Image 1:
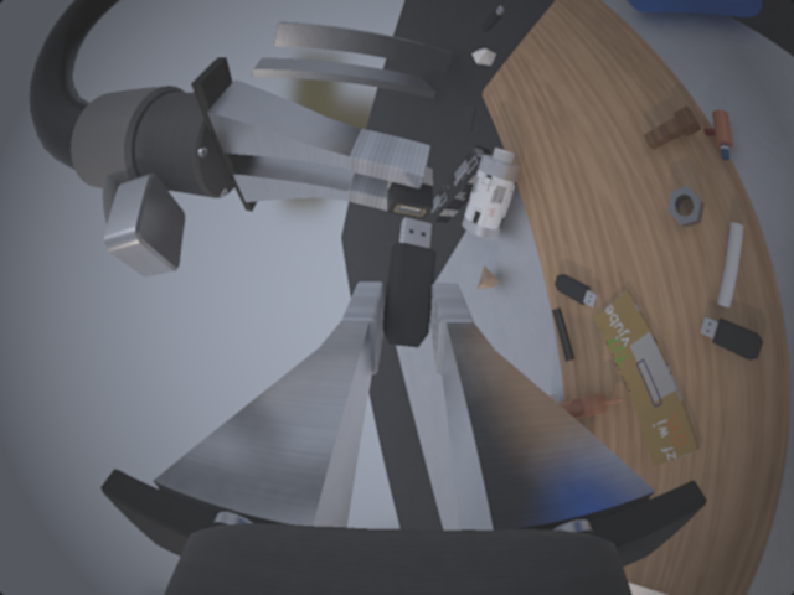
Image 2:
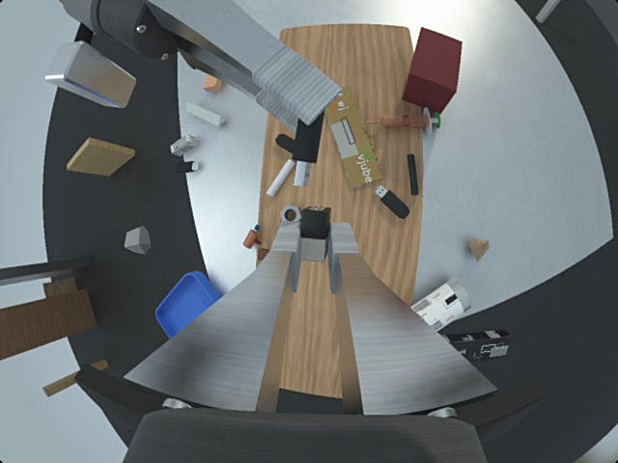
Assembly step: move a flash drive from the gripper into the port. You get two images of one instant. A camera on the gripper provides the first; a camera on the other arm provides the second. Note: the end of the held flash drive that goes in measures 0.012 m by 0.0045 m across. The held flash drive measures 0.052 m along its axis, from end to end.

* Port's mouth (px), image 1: (409,210)
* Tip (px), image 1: (416,222)
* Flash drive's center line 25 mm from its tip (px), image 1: (411,279)
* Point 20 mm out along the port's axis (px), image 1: (409,249)
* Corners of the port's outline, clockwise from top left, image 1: (398,205), (424,210), (420,215), (395,210)
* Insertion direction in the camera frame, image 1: [0.02, -0.96, 0.26]
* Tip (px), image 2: (301,185)
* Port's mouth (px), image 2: (317,208)
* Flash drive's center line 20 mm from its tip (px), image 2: (307,145)
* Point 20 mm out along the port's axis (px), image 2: (319,167)
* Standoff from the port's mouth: 10.7 mm
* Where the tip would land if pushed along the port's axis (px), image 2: (300,207)
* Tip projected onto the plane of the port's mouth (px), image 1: (416,201)
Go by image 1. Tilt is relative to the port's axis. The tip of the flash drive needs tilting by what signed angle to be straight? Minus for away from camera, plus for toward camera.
-5°
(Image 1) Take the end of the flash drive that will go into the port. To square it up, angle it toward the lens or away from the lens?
Away from the lens
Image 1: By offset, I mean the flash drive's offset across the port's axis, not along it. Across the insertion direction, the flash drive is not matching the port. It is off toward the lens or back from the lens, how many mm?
Toward the lens, 8.1 mm.
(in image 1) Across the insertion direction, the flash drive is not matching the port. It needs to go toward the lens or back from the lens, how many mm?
Back from the lens, 8.1 mm.
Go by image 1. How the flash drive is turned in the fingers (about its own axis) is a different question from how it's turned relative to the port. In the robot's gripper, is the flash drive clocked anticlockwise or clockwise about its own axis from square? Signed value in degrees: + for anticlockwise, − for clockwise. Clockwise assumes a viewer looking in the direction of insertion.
-20
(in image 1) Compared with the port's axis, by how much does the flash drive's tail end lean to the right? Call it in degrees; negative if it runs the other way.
-5
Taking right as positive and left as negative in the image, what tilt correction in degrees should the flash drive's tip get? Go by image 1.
-5°
